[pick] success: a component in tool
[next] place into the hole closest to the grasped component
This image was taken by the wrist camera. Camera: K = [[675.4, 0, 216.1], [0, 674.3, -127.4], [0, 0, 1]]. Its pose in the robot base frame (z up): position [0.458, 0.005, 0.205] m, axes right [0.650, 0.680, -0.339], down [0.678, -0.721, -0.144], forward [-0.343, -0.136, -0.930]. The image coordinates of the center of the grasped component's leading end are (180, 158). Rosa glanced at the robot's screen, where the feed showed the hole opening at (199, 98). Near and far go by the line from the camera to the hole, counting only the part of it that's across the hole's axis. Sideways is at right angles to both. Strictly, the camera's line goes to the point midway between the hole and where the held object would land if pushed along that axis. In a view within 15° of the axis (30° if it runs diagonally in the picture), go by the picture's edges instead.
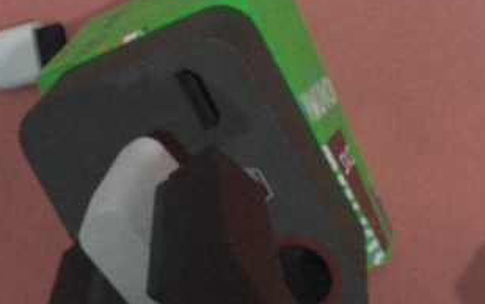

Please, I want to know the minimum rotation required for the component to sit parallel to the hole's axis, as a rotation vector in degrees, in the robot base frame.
[1, 2, 0]
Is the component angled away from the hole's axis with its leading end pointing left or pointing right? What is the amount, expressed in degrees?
Right, 1°
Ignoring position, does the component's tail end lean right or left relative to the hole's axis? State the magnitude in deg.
Left, 1°
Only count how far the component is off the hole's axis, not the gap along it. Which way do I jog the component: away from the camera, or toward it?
away
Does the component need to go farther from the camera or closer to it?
Farther from the camera, by 3 mm.
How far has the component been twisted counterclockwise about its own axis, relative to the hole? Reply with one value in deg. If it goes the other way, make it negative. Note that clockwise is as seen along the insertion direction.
14
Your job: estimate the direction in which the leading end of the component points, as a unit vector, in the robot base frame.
[-0.29, 0.10, -0.95]
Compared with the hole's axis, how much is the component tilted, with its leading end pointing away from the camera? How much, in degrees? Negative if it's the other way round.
2
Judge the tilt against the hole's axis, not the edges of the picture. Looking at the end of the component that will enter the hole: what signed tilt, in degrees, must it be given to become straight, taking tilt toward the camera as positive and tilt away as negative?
2°
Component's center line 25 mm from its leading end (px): (138, 250)
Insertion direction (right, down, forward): [0.19, -0.17, 0.97]
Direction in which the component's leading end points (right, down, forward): [0.20, -0.13, 0.97]
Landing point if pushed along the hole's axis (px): (208, 91)
